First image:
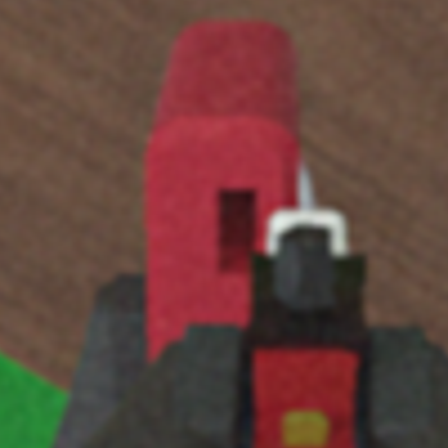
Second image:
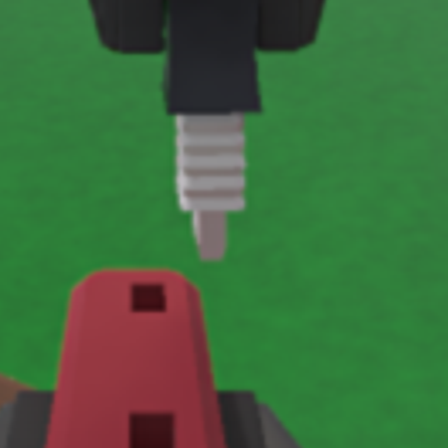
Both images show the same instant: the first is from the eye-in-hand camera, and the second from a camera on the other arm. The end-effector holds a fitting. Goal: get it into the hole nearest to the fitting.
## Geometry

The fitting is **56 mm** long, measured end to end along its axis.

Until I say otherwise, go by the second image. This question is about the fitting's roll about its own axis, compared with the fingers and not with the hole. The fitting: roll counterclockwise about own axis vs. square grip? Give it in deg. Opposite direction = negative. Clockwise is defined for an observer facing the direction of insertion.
0
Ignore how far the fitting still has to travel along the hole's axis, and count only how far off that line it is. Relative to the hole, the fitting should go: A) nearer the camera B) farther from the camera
A
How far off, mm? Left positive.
-8.1 mm
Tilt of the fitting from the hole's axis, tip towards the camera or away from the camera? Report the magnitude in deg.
Away, 1°
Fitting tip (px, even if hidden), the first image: (306, 252)
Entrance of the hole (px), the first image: (236, 232)
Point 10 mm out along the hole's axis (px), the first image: (233, 270)
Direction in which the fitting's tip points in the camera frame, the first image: [0.04, -0.31, 0.95]
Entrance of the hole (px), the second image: (148, 297)
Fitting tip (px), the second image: (209, 250)
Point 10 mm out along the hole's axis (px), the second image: (148, 225)
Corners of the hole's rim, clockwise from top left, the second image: (130, 283), (164, 283), (166, 312), (130, 312)
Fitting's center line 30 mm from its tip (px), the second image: (208, 23)
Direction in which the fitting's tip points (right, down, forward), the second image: [0.02, 0.97, 0.26]
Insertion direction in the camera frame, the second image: [0.00, 0.97, 0.25]
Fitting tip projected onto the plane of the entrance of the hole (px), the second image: (208, 295)
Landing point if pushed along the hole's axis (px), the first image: (306, 229)
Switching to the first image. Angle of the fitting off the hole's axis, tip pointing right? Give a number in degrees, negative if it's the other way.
1
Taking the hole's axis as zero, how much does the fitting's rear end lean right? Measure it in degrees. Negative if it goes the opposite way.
-1
